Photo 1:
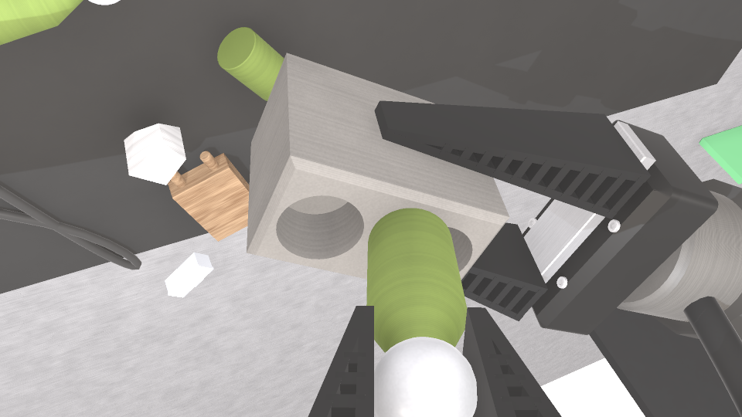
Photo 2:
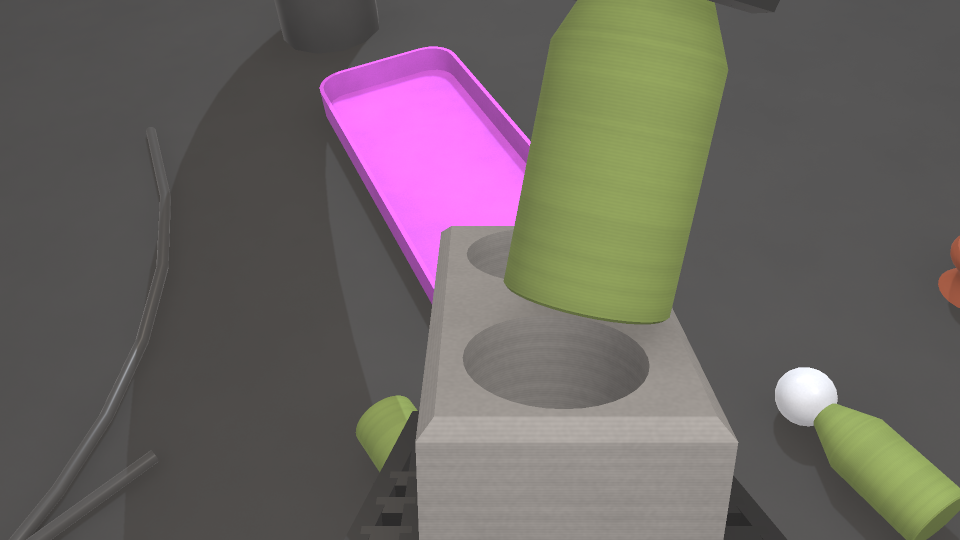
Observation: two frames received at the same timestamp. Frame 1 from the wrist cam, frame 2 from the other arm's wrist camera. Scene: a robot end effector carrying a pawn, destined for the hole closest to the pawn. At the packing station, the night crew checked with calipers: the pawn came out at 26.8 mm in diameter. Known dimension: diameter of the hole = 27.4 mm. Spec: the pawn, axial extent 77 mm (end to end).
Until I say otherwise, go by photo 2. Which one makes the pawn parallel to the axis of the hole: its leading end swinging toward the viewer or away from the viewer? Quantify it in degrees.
14° away

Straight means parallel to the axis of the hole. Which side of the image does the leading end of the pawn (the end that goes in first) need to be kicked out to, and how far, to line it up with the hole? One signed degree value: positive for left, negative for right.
-9°

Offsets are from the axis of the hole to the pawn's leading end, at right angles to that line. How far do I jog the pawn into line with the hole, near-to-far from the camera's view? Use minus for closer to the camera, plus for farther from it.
-12.7 mm

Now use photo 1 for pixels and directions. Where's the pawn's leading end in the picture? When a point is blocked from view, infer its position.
(409, 244)

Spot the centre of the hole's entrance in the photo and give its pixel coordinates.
(432, 255)

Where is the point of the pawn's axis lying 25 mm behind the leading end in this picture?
(414, 289)

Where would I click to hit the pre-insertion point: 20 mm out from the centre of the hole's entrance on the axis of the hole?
(444, 302)

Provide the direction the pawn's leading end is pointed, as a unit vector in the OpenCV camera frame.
[0.01, -0.46, 0.89]

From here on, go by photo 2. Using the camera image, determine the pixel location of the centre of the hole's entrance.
(555, 357)

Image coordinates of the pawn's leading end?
(585, 299)

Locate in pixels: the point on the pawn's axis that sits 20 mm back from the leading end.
(612, 175)

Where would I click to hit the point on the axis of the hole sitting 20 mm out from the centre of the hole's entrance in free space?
(560, 230)

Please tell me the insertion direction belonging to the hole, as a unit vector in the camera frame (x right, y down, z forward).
[0.00, 0.92, 0.40]

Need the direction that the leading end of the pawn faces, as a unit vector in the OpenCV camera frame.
[-0.18, 0.97, 0.19]

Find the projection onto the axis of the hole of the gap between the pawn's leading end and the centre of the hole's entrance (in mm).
3.7

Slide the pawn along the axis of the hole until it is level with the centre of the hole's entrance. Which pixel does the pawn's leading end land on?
(584, 320)

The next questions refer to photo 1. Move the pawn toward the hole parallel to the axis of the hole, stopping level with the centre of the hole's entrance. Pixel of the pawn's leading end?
(408, 236)

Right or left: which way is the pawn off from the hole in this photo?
It's off to the left.
